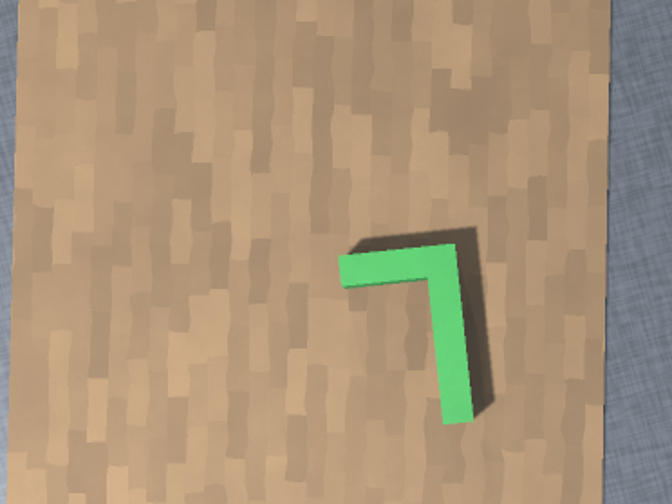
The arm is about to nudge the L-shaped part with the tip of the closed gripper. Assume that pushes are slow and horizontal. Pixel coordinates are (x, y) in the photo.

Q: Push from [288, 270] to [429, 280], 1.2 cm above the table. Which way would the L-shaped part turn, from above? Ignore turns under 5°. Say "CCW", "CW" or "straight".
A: CW
